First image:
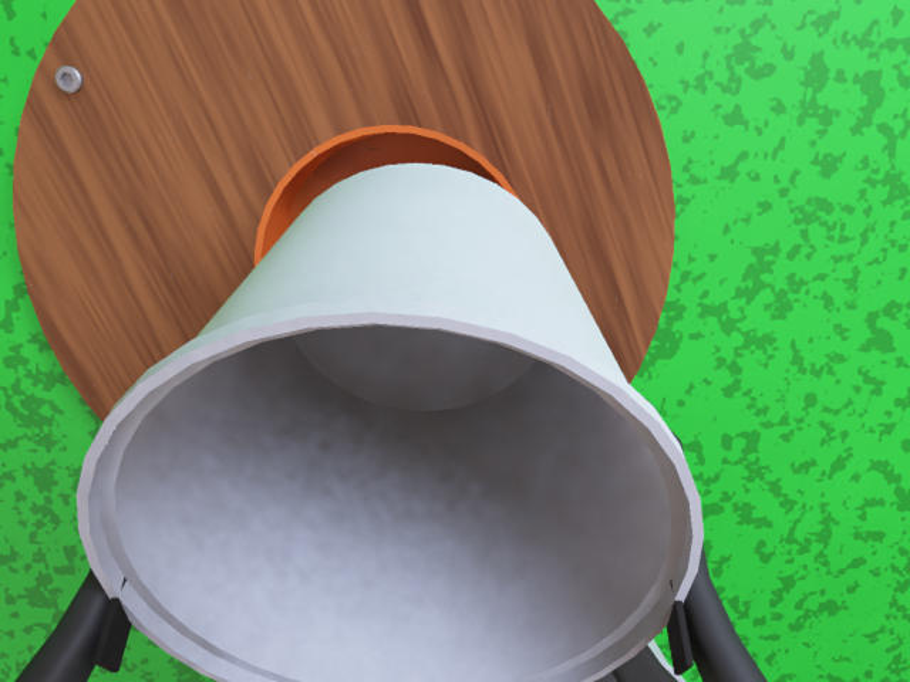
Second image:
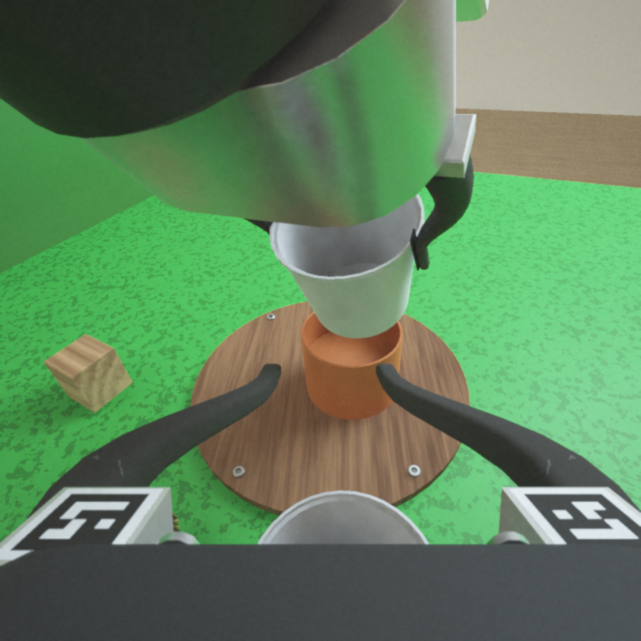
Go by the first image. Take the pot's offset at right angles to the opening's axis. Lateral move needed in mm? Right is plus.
-5.3 mm
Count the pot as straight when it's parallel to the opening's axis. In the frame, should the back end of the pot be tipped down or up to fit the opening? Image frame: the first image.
up
